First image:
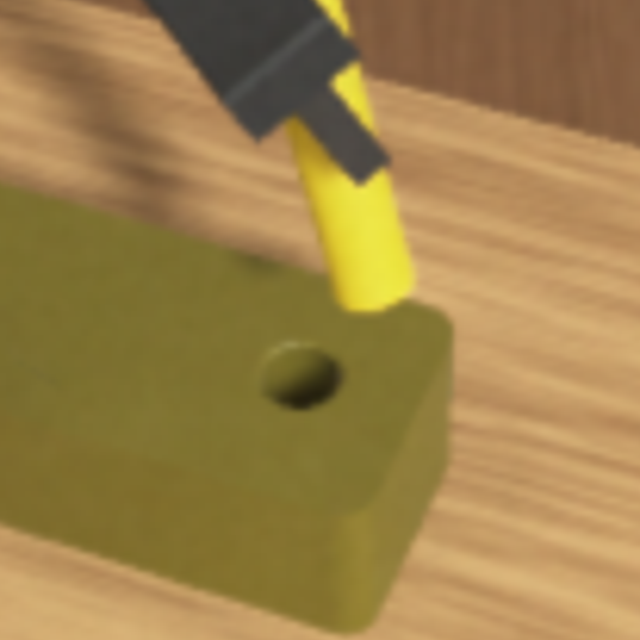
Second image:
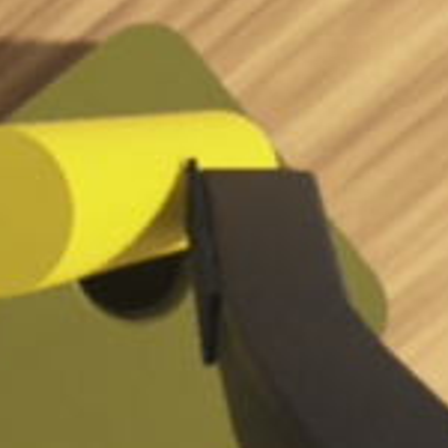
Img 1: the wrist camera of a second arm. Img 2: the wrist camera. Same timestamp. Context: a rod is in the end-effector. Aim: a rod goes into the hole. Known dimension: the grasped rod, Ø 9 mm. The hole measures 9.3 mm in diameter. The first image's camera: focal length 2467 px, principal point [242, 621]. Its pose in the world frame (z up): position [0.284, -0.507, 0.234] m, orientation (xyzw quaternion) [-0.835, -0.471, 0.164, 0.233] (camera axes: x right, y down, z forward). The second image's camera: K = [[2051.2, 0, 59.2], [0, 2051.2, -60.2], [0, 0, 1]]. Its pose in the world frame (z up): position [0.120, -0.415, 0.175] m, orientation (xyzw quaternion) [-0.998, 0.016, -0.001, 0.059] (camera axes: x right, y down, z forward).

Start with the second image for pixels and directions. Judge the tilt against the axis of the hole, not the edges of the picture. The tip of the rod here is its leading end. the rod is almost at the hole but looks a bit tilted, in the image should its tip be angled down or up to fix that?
its tip should be angled down.
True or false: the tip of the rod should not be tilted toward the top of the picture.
True
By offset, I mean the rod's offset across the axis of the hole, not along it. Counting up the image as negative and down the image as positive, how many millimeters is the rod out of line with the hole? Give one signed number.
-7 mm
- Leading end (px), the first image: [374, 286]
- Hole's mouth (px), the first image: [300, 375]
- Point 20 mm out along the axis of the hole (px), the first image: [294, 259]
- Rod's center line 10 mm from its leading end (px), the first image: [352, 209]
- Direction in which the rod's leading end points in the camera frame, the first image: [0.27, 0.74, 0.62]
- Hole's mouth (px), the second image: [132, 262]
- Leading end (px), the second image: [216, 173]
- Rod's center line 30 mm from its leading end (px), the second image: [70, 198]
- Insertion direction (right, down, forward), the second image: [0.00, 0.12, 0.99]
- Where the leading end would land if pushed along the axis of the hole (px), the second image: [200, 174]
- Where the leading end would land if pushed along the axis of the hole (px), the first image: [376, 382]
